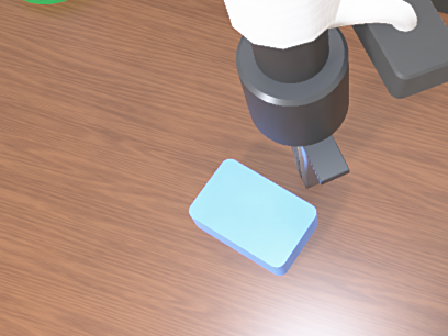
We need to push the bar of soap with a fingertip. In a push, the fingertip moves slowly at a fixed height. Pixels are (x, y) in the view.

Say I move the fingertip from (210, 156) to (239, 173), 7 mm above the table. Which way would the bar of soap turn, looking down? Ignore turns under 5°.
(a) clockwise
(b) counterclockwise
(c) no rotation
a
